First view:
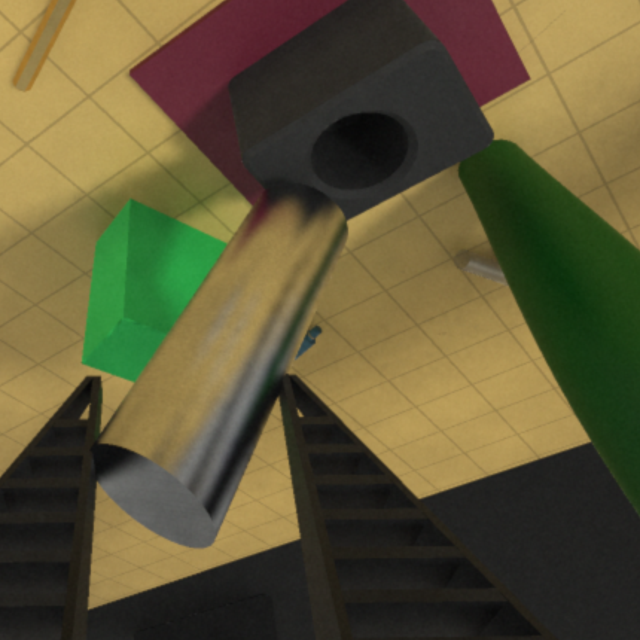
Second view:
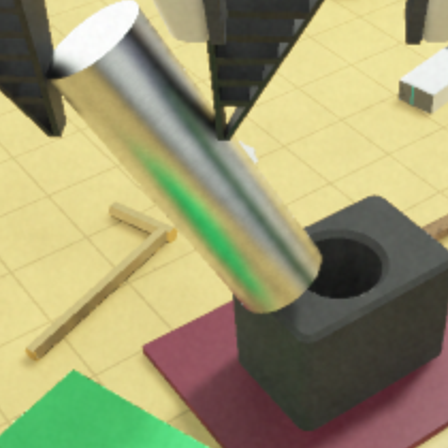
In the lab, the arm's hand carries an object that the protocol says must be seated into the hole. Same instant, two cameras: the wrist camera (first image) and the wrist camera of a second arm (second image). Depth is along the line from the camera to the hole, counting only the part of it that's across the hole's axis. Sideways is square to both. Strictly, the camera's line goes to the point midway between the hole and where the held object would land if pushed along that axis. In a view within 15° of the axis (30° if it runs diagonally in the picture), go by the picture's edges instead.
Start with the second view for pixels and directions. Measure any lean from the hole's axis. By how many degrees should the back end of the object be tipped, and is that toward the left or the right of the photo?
29.7°, toward the right.
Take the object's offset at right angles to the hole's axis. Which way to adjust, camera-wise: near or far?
Far.
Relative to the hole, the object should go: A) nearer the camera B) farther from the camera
B
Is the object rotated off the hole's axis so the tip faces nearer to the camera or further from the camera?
nearer
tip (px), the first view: (300, 222)
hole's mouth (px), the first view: (361, 157)
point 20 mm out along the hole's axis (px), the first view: (383, 203)
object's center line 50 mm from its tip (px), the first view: (227, 353)
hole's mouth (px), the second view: (338, 262)
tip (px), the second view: (280, 276)
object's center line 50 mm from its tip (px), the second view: (179, 150)
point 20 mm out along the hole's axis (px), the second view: (340, 212)
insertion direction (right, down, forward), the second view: [0.00, 0.67, 0.75]
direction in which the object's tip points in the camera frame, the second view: [0.49, 0.60, 0.64]
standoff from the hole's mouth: 9.3 mm
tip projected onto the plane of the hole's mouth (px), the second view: (280, 298)
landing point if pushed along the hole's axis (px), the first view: (294, 201)
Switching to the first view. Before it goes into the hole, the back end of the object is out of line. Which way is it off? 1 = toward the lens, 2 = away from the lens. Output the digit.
1
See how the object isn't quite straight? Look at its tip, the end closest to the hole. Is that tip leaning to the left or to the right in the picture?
Right
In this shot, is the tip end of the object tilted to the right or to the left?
It's tilted to the right.
